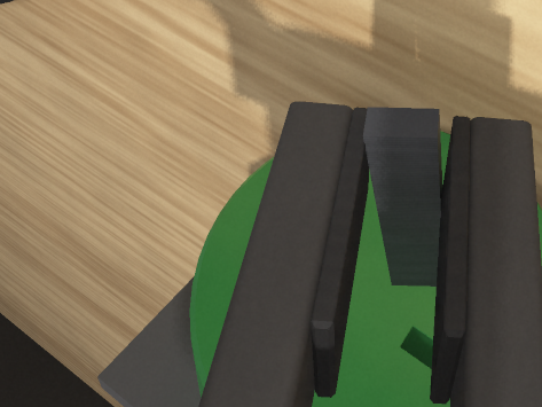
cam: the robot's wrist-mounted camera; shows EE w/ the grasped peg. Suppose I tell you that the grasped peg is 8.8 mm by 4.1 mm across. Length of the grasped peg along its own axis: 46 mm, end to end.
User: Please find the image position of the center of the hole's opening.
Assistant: (426, 350)
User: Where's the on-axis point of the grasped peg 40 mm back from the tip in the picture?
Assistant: (404, 147)
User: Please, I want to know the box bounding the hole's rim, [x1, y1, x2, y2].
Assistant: [400, 326, 452, 375]
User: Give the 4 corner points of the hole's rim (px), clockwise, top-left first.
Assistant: (412, 326), (452, 353), (441, 375), (400, 346)
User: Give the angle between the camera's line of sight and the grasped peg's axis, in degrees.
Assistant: 22°
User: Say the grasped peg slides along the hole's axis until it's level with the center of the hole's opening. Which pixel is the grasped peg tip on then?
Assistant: (399, 337)
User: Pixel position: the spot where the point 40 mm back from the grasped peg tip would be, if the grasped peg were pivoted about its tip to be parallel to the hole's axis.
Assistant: (463, 127)
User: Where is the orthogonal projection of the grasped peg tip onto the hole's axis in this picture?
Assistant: (450, 287)
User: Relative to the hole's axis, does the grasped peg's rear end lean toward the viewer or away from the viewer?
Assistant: toward
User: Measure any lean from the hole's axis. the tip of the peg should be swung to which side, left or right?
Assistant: left
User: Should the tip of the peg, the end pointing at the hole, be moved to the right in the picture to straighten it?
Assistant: No
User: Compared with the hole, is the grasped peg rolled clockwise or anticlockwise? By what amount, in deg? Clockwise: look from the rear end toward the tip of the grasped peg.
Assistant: anticlockwise, 28°
